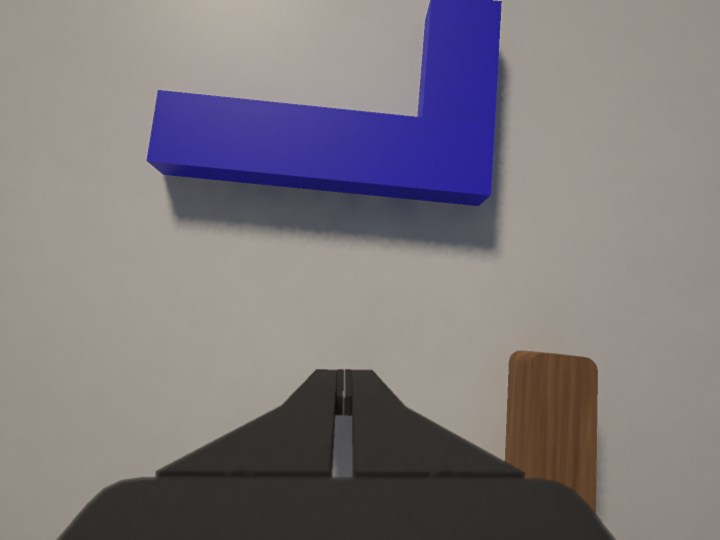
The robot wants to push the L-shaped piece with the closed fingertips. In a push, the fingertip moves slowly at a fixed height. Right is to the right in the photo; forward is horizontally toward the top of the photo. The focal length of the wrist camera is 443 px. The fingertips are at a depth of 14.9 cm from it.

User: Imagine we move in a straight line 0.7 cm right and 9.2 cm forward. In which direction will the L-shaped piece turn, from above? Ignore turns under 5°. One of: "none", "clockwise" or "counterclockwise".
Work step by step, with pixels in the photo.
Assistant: The push goes from [344, 378] to [364, 117].
In the photo, it goes mostly up.
The center of mass is at [364, 126].
The push's line passes through the center of mass.
Pushing up, through the center of mass, slides it with almost no turn.
Answer: none
